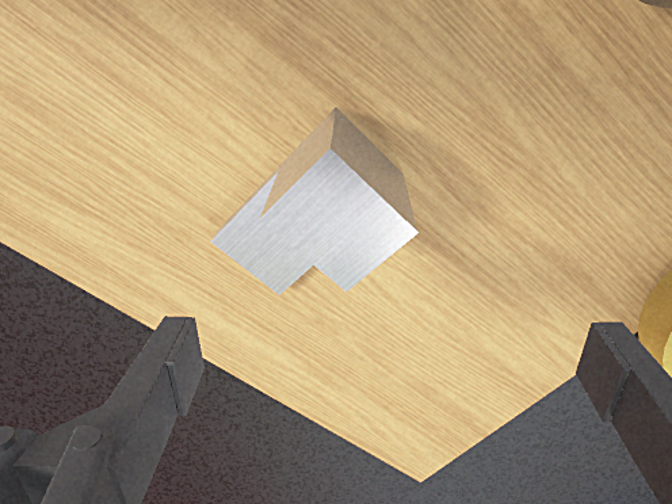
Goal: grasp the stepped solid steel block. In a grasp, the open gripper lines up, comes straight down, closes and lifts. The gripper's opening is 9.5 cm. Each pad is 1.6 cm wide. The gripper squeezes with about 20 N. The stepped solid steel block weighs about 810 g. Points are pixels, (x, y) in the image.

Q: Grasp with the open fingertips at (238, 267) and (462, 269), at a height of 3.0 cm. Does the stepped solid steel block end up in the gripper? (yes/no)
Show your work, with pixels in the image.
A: Way in: clear.
The fingers overlap it by 2.6 cm from their tips.
They meet a corner or a slope.
That's too steep for friction to hold.
Answer: no
